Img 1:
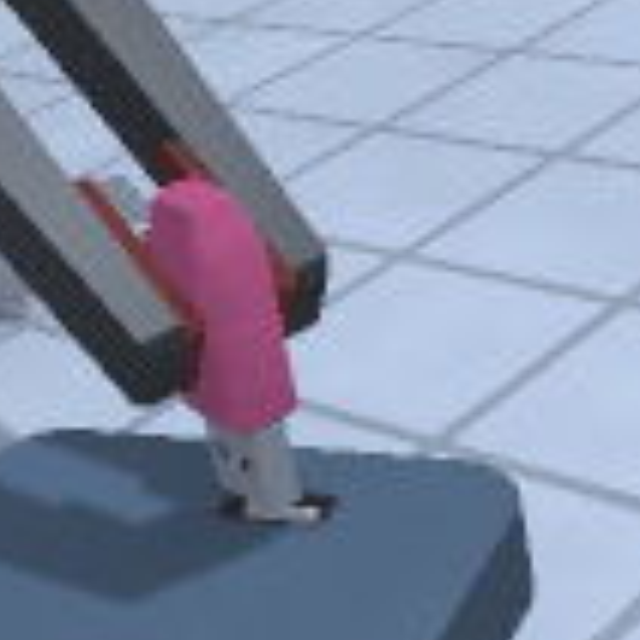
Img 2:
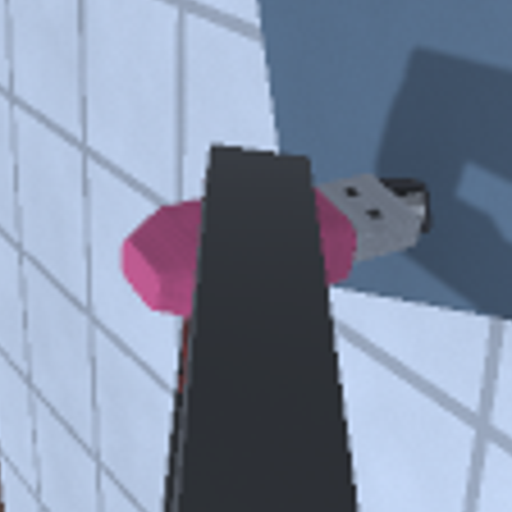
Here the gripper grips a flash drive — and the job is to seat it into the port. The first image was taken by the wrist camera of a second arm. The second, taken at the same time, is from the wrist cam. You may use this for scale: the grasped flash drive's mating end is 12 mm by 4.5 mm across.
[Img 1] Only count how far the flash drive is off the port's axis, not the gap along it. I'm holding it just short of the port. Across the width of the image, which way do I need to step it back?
To the right.

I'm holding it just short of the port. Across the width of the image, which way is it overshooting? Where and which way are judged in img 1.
To the left.

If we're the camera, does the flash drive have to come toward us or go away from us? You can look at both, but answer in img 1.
toward us

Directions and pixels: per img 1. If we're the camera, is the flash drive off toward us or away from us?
away from us

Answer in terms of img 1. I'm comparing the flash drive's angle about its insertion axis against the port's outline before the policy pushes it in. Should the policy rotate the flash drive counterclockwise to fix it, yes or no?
Yes.

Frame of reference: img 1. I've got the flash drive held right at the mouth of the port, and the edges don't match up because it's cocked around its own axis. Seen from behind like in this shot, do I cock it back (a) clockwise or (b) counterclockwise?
b
